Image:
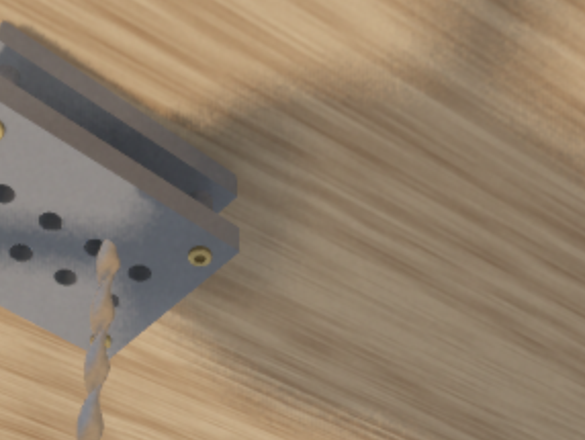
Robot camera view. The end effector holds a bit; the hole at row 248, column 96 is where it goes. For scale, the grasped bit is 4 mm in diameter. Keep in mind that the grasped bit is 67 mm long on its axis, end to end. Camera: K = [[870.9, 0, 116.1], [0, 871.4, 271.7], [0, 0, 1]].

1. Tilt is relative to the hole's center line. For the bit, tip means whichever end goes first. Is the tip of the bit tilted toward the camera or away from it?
toward
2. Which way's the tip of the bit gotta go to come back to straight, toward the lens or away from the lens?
Away
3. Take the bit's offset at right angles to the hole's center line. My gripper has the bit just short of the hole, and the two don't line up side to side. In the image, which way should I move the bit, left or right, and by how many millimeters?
Left, 3 mm
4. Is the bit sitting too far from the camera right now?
No
